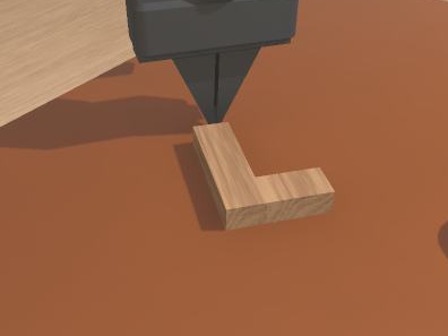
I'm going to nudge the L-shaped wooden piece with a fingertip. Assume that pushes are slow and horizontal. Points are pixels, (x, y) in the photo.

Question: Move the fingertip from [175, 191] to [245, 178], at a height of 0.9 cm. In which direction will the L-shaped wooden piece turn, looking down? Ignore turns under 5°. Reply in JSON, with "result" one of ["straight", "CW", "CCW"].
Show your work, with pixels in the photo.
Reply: In the photo, it goes mostly right.
The center of mass is at [247, 178].
The push's line passes through the center of mass.
Pushing right, through the center of mass, slides it with almost no turn.
Answer: {"result": "straight"}
